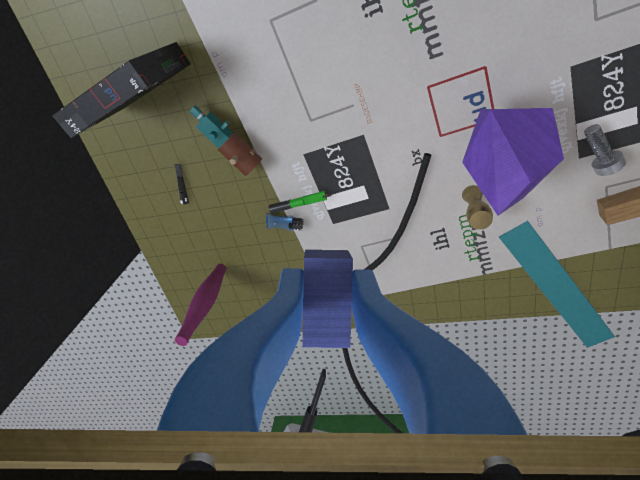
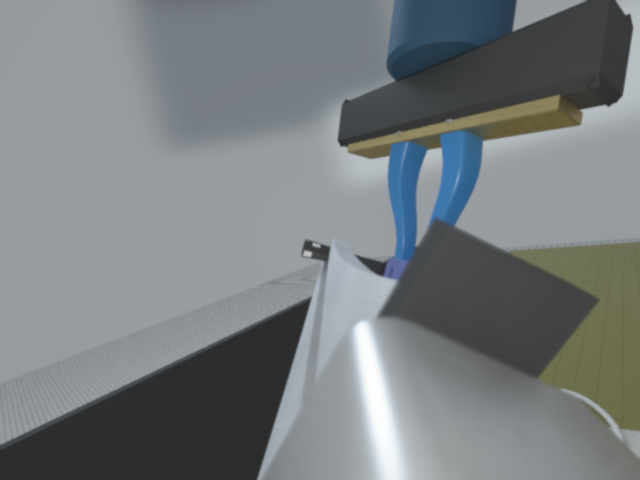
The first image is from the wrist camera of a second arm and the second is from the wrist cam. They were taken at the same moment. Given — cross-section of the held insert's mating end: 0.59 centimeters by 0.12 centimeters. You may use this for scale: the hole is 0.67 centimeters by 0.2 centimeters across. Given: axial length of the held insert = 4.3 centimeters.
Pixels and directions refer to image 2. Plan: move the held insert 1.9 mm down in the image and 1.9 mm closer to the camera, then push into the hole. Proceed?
Not yet. That move goes the wrong way. Swing the held insert's tail end 16° closer to the camera, pivoting on its tip. Shift the held insert 1.9 mm down in the image and 1.9 mm farther from the camera. Then push it straight in.
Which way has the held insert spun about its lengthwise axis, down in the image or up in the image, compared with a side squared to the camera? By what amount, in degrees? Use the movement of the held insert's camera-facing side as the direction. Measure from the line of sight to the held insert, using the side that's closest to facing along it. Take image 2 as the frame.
Can't tell exactly from this view: somewhere between 23° up and 7° down. A closer look or another angle would help.
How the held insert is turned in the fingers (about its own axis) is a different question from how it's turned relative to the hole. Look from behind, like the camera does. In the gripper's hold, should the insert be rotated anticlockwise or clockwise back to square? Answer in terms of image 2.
It should be rotated clockwise by 21 degrees.
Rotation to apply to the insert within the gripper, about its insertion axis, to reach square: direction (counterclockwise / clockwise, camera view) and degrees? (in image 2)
clockwise, 21°
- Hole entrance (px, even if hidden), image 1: (318, 337)
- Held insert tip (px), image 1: (324, 372)
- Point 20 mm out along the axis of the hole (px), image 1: (317, 398)
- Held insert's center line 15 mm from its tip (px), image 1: (310, 415)
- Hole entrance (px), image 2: (390, 273)
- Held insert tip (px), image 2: (380, 267)
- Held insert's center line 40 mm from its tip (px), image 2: (310, 249)
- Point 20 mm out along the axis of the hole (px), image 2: (364, 266)
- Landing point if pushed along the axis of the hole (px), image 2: (394, 271)
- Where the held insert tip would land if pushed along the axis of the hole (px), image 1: (325, 340)
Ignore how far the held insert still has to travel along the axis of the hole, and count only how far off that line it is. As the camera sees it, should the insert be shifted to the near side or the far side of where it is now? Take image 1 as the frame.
the far side
